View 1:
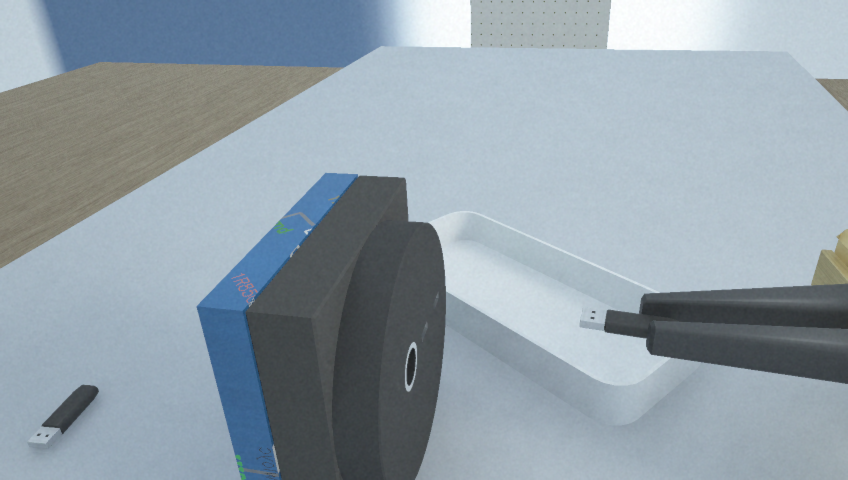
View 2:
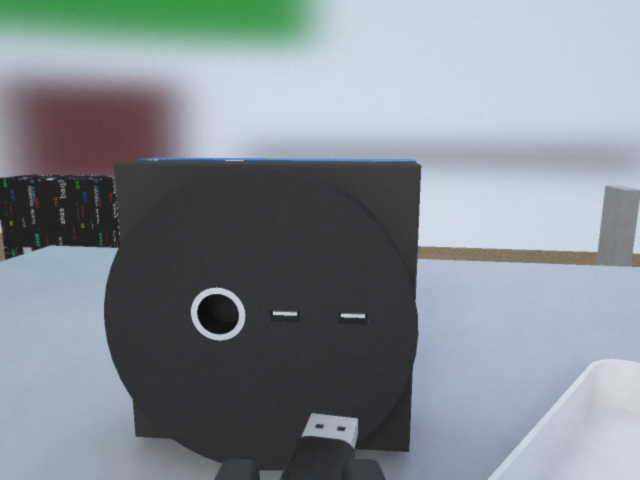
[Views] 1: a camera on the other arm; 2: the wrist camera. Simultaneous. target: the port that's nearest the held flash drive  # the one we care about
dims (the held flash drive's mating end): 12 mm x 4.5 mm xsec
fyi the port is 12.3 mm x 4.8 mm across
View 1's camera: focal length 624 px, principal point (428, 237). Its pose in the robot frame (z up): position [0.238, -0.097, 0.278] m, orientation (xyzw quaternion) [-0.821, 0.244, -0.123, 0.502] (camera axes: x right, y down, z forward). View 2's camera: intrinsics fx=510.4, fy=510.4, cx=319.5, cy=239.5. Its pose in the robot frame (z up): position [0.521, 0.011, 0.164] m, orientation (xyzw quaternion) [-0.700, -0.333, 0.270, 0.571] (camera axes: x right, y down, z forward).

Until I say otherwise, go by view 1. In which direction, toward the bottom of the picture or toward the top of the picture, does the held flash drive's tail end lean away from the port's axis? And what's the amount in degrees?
down, 3 degrees

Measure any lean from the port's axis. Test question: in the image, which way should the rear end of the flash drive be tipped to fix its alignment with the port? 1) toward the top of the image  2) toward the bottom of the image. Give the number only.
1

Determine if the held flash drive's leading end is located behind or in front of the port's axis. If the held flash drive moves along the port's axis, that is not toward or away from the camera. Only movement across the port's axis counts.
in front

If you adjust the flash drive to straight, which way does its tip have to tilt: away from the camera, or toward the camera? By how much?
Toward the camera, 6 degrees

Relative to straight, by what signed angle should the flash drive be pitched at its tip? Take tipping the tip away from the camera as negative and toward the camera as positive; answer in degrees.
+6°

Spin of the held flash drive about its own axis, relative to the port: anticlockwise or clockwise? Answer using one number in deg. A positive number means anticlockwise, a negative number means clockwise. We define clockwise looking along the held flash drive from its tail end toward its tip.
0

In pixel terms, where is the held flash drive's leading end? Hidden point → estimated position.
(581, 317)

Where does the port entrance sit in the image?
(436, 301)

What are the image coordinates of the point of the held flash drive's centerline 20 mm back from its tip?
(622, 323)

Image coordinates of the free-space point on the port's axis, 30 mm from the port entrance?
(492, 306)

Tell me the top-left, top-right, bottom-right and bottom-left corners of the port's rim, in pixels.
(438, 291), (438, 298), (433, 311), (433, 303)

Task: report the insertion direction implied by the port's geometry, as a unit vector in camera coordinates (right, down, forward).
[-0.97, -0.07, 0.21]

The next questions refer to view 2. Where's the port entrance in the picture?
(352, 318)

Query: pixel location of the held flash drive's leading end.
(334, 423)

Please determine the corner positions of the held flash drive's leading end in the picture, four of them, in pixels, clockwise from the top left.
(311, 412), (358, 418), (358, 434), (311, 428)

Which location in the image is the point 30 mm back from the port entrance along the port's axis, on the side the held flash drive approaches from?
(350, 350)

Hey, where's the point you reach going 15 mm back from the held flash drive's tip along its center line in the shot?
(322, 459)

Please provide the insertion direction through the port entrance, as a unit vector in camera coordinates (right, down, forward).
[0.09, -0.20, 0.98]

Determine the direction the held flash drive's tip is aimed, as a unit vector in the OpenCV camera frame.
[0.20, -0.19, 0.96]

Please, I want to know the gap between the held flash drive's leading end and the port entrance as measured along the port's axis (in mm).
75.2 mm

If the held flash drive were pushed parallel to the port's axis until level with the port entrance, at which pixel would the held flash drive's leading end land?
(346, 318)

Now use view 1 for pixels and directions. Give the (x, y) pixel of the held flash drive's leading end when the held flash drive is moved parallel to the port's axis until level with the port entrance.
(435, 303)
